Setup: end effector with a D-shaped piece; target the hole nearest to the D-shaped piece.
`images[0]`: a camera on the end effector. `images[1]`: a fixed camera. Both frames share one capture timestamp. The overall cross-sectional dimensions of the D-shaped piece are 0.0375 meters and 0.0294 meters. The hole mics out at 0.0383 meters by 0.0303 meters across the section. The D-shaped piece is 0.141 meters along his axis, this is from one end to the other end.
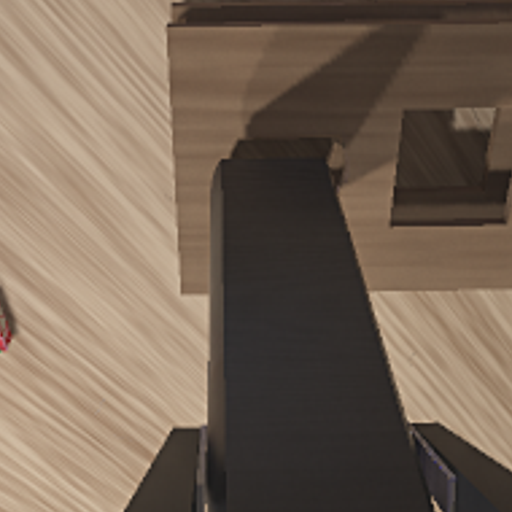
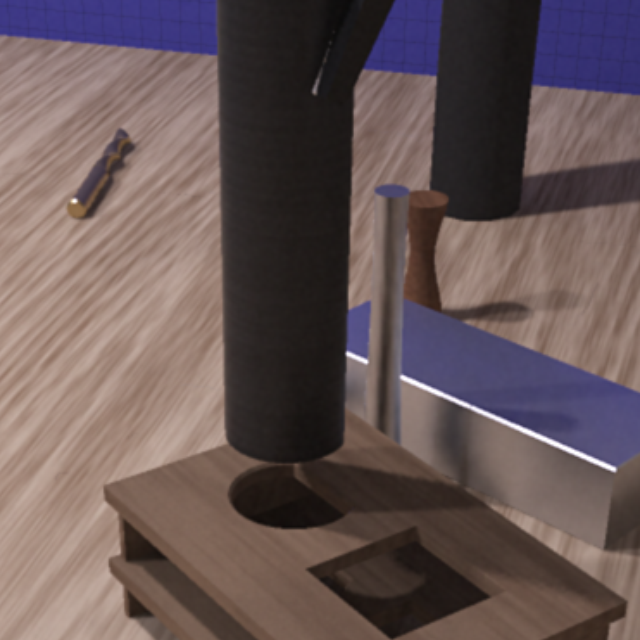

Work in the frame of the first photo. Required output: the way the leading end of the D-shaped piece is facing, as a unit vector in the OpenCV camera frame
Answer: [-0.02, -0.58, 0.82]

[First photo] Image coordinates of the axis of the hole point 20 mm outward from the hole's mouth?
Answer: (292, 198)

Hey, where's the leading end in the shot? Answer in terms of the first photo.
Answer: (271, 191)

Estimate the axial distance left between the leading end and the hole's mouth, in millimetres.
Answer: 18

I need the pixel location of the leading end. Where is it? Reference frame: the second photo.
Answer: (286, 431)

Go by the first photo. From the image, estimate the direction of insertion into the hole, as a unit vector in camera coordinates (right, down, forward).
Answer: [-0.02, -0.58, 0.82]

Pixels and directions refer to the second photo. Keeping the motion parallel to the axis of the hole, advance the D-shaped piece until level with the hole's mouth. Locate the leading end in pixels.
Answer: (285, 483)

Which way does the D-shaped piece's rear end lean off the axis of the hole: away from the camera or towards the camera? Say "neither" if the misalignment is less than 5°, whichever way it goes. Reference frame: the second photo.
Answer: neither

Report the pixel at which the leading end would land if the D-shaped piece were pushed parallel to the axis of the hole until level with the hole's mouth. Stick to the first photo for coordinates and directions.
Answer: (268, 168)

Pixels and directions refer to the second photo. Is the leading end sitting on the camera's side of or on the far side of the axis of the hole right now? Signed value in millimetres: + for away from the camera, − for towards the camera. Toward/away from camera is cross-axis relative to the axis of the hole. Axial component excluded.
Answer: 6

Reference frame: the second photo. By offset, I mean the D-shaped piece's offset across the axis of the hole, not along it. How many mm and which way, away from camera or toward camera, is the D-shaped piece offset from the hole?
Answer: 6 mm away from the camera.

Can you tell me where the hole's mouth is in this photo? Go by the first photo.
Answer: (287, 172)

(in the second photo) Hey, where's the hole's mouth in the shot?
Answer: (293, 493)

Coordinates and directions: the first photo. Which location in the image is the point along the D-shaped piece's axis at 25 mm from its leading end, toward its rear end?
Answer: (277, 229)

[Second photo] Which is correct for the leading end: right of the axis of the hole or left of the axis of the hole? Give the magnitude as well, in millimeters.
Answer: 2 mm left

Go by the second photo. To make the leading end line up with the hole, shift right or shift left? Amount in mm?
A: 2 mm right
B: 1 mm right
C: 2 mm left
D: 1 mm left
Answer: A

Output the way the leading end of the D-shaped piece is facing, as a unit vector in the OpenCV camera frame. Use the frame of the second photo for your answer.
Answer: [0.00, 0.82, 0.58]

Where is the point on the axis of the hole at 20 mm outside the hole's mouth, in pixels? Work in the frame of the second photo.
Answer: (293, 437)
